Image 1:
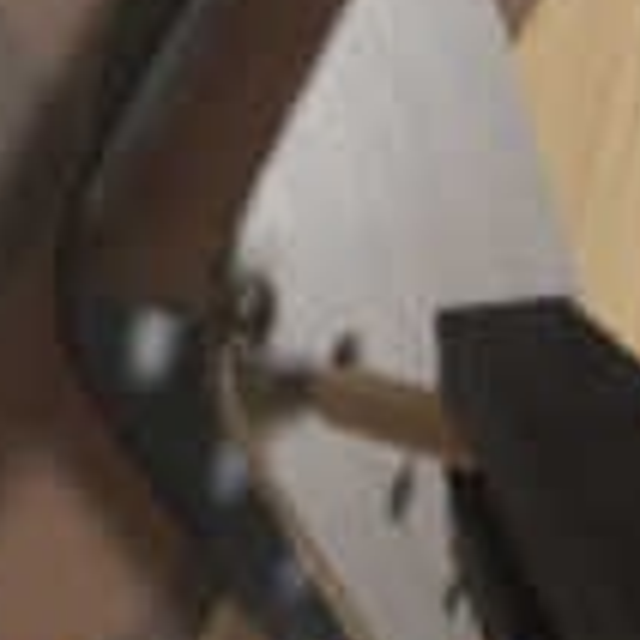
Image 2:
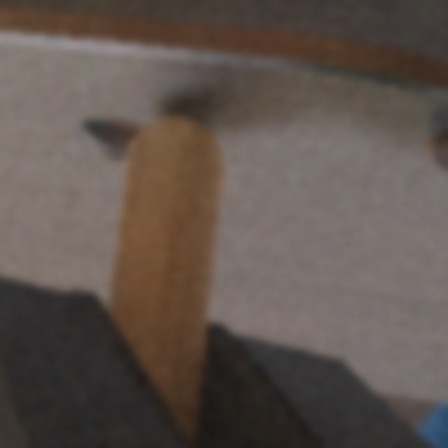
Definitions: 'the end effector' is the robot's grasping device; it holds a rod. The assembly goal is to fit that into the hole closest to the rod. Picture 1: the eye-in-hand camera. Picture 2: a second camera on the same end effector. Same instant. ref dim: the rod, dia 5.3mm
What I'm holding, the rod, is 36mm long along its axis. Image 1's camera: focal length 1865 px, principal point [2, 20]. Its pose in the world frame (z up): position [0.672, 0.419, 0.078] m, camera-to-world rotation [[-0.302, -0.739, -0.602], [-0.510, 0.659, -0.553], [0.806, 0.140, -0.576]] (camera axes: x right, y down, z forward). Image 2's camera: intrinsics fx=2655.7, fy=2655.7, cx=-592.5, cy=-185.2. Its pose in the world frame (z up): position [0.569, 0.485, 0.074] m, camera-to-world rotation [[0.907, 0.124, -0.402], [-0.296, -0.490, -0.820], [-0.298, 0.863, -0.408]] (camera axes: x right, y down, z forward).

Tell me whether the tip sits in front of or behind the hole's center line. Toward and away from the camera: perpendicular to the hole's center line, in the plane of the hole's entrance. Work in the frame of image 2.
In front

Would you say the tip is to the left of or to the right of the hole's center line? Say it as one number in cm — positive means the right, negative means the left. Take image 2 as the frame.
0.25
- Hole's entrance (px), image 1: [344, 368]
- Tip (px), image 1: [315, 388]
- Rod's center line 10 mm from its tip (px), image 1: [426, 421]
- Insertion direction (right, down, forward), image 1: [-0.81, -0.14, 0.58]
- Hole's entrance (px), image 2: [130, 142]
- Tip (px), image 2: [180, 122]
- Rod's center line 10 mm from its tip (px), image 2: [160, 288]
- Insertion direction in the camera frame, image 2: [0.30, -0.86, 0.41]
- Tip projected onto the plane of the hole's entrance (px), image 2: [181, 119]
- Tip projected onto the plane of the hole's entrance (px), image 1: [313, 388]
